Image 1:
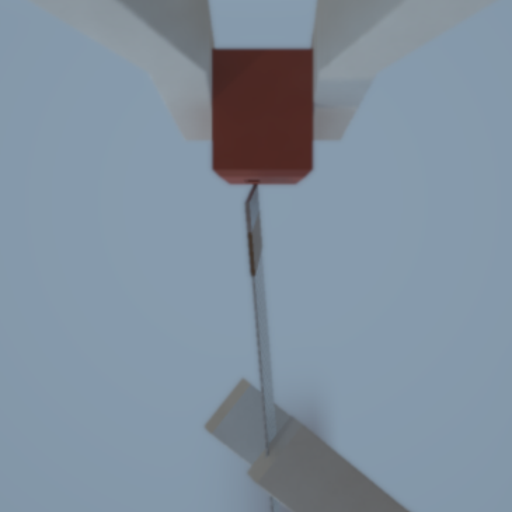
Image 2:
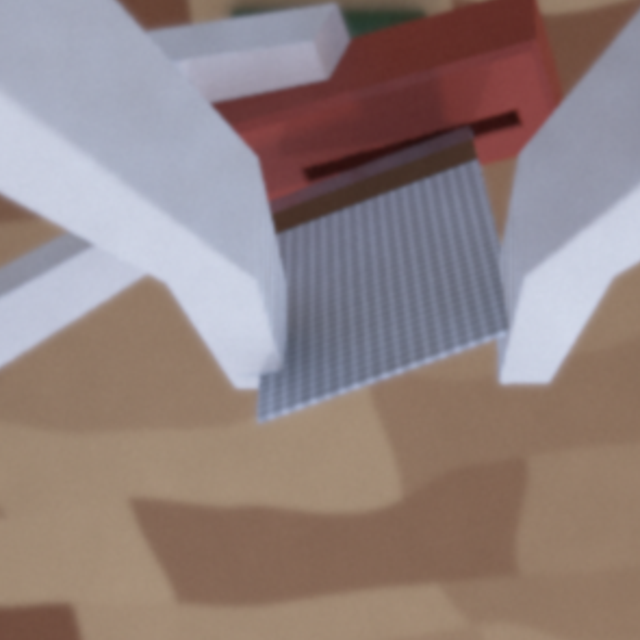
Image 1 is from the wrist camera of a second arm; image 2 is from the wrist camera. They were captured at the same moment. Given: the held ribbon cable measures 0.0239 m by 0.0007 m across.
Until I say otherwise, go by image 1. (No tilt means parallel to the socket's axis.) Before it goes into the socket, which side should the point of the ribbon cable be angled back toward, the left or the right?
It should be angled back toward the right.

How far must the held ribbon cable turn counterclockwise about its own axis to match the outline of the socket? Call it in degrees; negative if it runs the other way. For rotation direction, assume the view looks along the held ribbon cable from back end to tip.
-2.6

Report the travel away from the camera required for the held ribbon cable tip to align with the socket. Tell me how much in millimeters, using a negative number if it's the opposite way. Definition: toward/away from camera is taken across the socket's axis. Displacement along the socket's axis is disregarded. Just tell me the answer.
5

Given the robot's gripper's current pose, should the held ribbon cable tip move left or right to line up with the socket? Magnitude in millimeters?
0 mm

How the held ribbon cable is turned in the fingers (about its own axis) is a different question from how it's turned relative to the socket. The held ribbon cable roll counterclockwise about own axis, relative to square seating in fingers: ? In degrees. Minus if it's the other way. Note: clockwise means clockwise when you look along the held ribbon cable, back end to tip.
20.1

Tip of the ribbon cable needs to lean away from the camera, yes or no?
Yes

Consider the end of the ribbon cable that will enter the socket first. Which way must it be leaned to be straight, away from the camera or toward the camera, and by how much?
Away from the camera, 7.3°
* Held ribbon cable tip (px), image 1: (251, 192)
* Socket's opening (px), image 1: (252, 181)
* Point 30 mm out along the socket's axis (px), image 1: (252, 382)
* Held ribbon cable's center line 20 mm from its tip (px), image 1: (262, 326)
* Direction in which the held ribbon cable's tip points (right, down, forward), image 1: [-0.08, -0.99, -0.12]
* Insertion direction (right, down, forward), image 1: [0.00, -1.00, 0.01]
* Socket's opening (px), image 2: (410, 147)
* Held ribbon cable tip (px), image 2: (369, 166)
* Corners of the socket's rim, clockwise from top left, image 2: (302, 169), (516, 110), (520, 125), (307, 183)
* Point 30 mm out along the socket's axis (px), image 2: (397, 290)
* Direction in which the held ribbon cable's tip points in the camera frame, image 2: [-0.07, -0.51, 0.86]
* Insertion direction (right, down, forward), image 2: [0.03, -0.61, 0.79]
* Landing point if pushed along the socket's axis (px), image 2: (370, 159)
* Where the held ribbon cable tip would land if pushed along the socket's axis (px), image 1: (251, 181)

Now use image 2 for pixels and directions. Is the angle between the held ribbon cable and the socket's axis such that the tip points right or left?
Left

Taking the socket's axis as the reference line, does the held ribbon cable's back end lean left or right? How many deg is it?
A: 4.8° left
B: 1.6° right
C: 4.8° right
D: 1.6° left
C
